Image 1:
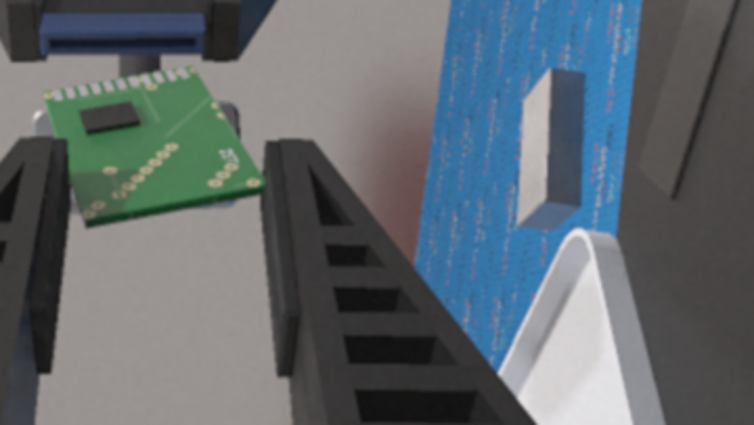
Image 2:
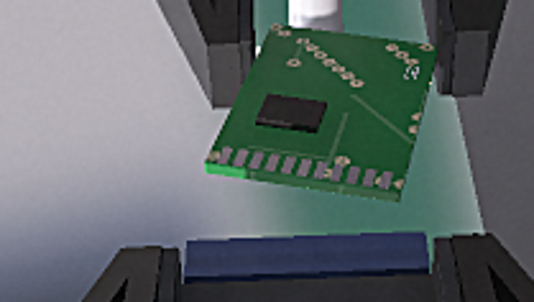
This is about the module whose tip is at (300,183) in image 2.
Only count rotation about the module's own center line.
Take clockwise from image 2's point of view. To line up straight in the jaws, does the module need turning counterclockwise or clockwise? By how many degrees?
counterclockwise, 4°
